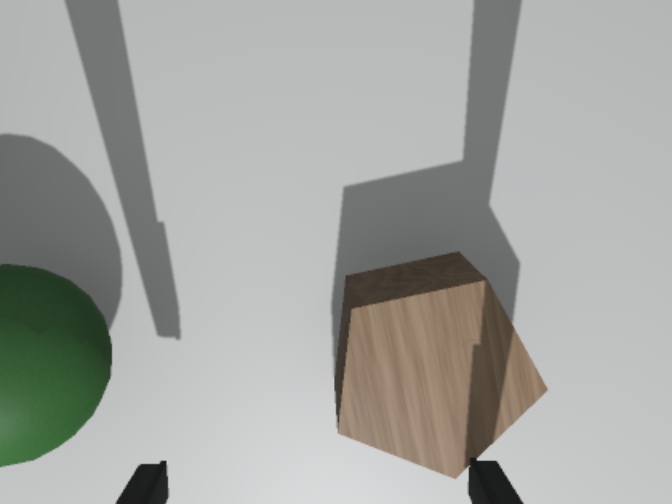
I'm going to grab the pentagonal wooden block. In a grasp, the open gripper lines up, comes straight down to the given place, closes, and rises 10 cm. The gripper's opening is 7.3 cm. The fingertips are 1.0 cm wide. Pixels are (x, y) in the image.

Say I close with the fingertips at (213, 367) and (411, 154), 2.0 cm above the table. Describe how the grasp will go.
The fingers miss it, and close on air.
